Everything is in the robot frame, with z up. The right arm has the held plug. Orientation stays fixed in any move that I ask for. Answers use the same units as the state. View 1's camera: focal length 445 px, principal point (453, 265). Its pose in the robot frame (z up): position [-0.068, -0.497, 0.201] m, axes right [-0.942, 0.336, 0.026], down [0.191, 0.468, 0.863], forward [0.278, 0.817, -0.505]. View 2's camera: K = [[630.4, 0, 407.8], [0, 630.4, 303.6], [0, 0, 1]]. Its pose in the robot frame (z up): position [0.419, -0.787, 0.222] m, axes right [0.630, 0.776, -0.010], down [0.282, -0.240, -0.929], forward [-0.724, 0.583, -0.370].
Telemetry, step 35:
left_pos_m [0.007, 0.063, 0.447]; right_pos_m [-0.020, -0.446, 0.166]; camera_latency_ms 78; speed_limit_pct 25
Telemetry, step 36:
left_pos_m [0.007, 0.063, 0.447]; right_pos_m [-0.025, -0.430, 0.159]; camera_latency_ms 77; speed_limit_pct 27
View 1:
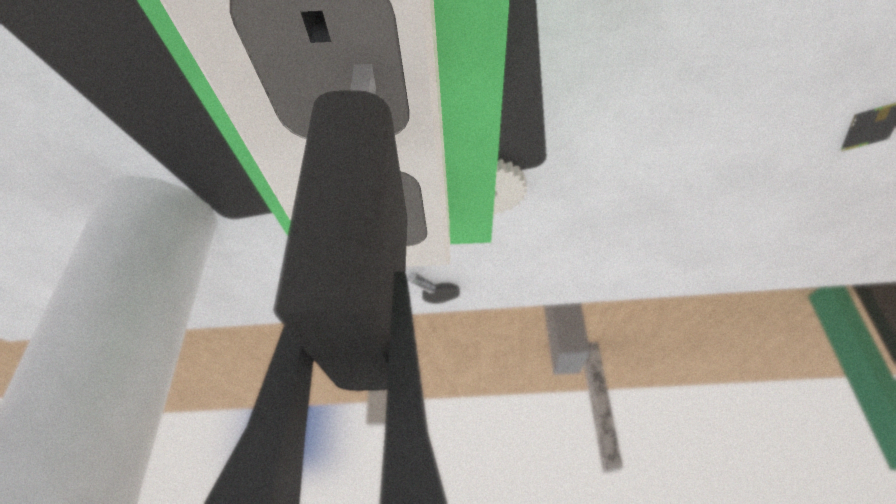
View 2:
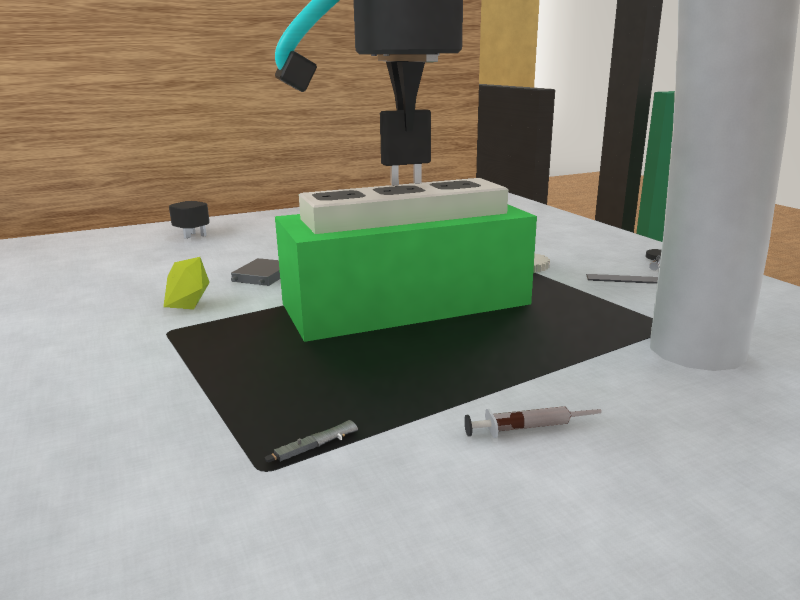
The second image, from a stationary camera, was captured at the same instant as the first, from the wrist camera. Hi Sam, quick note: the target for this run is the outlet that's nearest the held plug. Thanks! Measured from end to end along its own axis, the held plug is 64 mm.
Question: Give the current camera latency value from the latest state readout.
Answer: 77 ms
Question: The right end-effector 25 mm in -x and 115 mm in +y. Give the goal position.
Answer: [-0.050, -0.315, 0.159]
